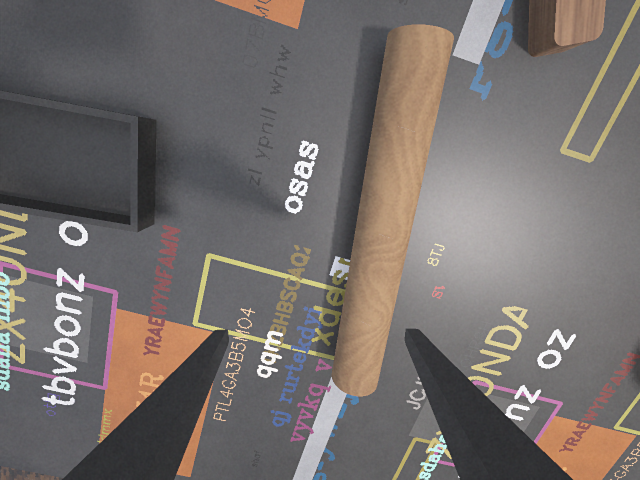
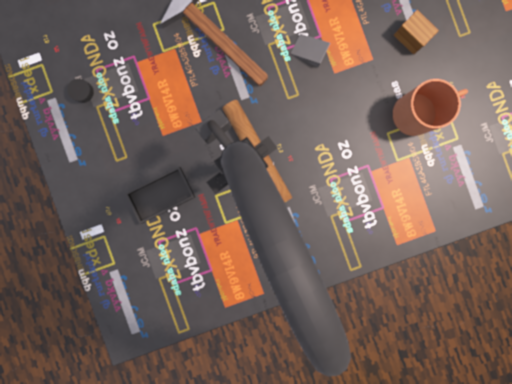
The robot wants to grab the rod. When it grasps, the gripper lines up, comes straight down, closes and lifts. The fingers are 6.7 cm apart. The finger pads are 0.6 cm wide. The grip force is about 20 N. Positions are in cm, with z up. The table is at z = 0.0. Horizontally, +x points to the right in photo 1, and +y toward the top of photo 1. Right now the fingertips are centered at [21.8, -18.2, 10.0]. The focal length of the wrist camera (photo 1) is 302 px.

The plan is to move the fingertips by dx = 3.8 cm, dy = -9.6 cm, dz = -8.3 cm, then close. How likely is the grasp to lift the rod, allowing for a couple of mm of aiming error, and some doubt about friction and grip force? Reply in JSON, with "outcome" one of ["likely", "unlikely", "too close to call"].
{"outcome": "too close to call"}

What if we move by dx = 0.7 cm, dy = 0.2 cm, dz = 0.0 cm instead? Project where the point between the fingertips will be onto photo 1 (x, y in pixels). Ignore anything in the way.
[336, 329]

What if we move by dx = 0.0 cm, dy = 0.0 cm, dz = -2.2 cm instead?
[317, 305]

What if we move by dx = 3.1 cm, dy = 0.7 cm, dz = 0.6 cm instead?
[403, 327]

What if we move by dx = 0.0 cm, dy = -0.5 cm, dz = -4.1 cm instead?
[317, 295]

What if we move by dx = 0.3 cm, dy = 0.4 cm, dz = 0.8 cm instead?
[326, 337]

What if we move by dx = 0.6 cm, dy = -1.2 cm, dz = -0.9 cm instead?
[331, 345]

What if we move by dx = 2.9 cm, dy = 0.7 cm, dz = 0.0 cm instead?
[394, 317]

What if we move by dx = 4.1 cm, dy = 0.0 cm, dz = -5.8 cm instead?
[389, 273]
